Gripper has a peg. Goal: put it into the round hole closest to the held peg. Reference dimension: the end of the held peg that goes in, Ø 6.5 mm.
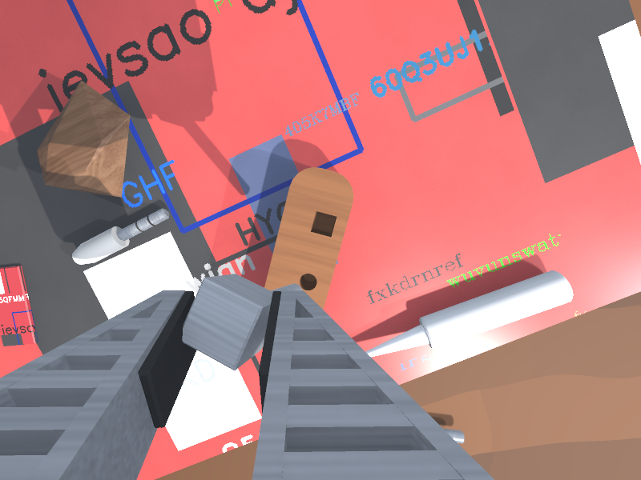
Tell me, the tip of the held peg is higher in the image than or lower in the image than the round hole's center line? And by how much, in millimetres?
higher, 5.2 mm
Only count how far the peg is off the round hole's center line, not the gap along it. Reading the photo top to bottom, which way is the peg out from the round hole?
Toward the top
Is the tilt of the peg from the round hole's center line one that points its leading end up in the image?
no
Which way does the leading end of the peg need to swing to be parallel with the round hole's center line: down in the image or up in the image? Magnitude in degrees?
up, 9.9°
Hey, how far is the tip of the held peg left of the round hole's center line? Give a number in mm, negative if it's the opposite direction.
2.7
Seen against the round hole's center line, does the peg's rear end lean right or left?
left
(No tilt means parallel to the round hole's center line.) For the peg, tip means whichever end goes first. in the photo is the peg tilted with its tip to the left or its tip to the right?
right
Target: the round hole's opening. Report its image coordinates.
(308, 282)
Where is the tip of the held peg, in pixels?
(294, 291)
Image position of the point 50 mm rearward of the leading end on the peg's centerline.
(244, 312)
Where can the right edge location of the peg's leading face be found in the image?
(301, 291)
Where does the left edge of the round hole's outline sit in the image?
(299, 282)
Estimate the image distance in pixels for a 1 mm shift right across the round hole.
2.0
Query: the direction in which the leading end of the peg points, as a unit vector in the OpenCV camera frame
[0.17, 0.05, 0.98]
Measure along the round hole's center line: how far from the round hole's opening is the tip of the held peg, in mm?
Unclear when looking along the axis: probably 31 to 49 mm. A side view would settle it.
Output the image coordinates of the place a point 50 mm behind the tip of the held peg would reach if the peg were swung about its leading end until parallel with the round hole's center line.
(271, 348)
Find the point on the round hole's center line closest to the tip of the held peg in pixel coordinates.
(301, 304)
